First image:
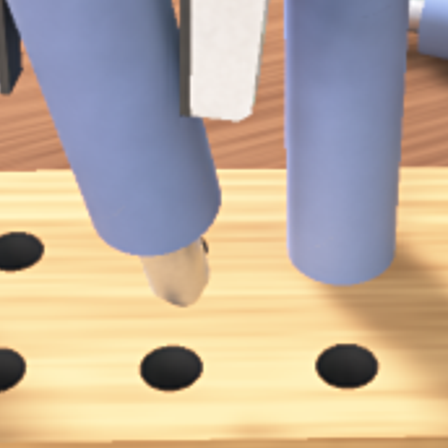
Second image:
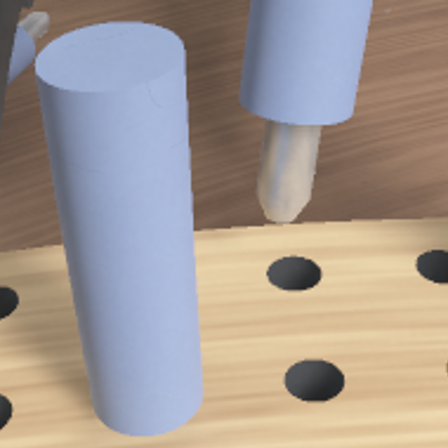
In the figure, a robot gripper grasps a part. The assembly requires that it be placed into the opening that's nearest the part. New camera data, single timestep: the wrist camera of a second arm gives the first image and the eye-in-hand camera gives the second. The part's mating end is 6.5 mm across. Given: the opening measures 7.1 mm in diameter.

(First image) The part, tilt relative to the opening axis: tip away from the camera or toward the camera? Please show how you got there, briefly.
Tip at (184, 294)
30 mm back along its center line: (121, 96)
If it were straight, that would be at (165, 55)
The difference has a component of 31.2 px toward the camera
At about 6.56 px/mm, that's 31.2 / 6.56 = 4.8 mm
Its upper end leans asin(4.8 / 30) = 9° that way, so its tip points away from the camera
Answer: away

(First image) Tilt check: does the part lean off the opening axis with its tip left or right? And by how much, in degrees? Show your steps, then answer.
Tip at (184, 294)
30 mm back along its center line: (121, 96)
If it were straight, that would be at (165, 55)
The difference has a component of 47.0 px left
At about 11.16 px/mm, that's 47.0 / 11.16 = 4.2 mm
Its upper end leans asin(4.2 / 30) = 8° that way, so its tip points right
Answer: 8 deg right

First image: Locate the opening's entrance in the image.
(171, 368)

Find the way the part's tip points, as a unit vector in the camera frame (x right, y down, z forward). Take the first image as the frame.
[0.10, 0.53, 0.84]

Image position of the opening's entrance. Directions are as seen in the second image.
(294, 273)

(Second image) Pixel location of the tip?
(280, 216)

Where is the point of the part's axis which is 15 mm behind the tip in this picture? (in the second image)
(296, 104)

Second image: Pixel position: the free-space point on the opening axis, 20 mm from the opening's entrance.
(298, 146)

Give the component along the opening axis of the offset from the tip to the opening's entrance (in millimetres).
10.3

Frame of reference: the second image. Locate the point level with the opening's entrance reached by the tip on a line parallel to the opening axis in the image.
(279, 279)

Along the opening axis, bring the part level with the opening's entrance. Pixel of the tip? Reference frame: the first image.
(190, 361)
